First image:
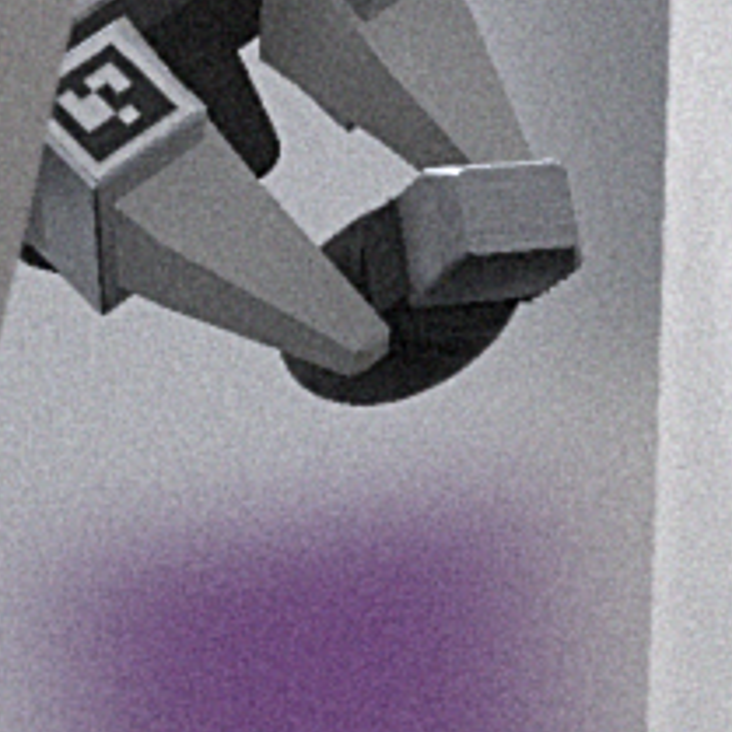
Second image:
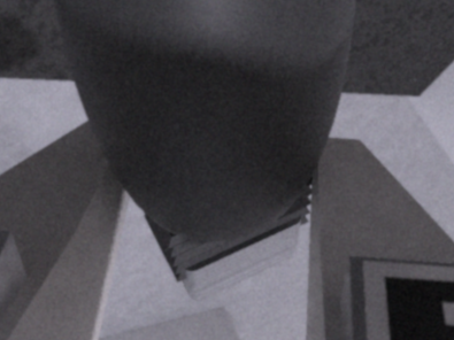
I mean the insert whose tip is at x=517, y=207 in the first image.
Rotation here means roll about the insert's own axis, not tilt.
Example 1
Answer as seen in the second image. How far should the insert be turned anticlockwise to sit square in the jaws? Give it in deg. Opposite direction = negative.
-32
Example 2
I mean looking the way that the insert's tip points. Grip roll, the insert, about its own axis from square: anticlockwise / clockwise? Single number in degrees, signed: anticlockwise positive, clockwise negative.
32
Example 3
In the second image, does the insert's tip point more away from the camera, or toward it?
away
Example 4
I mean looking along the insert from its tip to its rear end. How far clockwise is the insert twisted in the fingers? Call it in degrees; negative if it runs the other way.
32
